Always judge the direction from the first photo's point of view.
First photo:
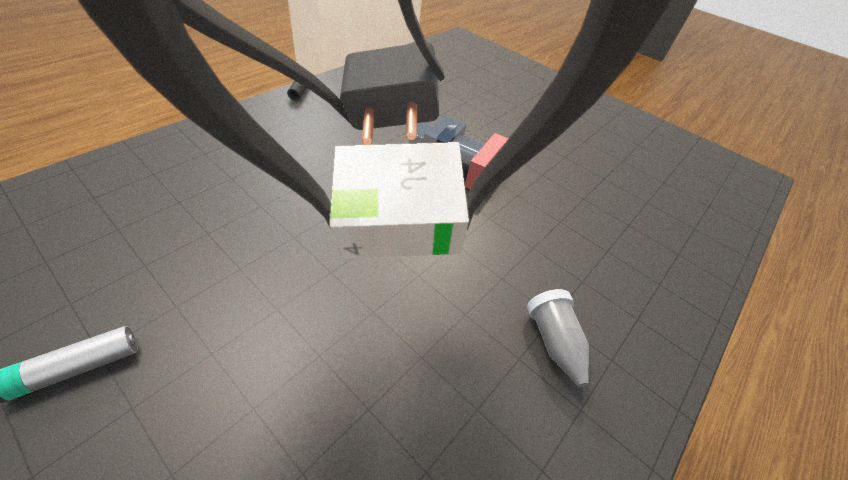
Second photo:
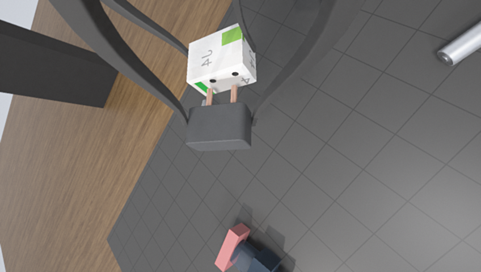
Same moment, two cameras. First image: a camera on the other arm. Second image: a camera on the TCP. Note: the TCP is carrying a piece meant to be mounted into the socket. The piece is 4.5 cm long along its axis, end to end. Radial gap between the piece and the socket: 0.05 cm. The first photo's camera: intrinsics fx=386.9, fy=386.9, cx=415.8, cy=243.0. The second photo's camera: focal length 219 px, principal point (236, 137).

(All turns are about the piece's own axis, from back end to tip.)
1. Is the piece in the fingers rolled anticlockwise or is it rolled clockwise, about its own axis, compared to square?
Clockwise
